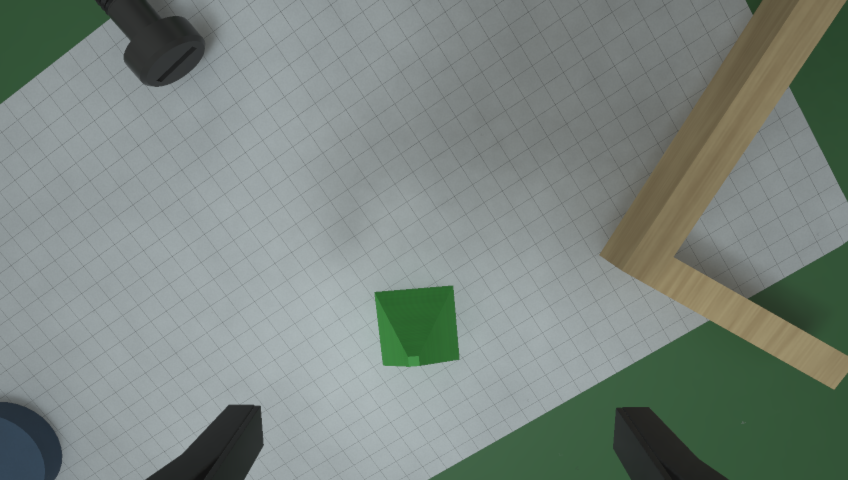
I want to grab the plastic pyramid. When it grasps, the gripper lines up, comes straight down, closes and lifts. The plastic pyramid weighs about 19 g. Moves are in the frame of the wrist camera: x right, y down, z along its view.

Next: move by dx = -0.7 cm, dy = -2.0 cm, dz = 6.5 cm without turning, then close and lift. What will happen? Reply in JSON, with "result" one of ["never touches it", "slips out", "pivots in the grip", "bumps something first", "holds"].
{"result": "holds"}

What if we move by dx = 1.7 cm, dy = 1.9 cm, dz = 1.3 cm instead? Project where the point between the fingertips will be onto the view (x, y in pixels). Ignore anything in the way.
[489, 468]

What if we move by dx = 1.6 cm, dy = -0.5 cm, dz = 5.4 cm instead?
[473, 363]
